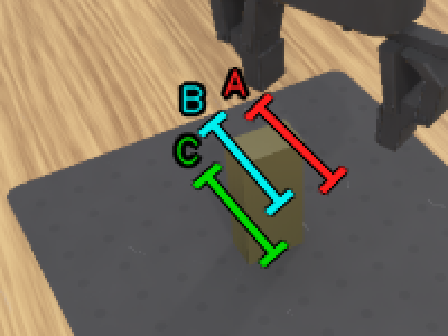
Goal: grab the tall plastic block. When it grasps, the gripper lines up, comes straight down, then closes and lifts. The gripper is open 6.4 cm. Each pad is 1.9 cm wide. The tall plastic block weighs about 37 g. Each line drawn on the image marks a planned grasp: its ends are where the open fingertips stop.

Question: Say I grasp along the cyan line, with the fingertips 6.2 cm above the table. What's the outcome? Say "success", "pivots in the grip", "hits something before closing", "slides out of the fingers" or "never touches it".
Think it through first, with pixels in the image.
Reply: Open fingertips: [212, 124] and [279, 202]
Way in: clear.
The fingers overlap it by 0.7 cm from their tips.
Width at the pads: 1.8 cm
Once gripped, the pads press on it head-on.
Weight: about 37 g
Center of mass: [266, 195], 1.0 cm horizontally from the middle of where it's gripped
The pads can hold that.
Answer: success
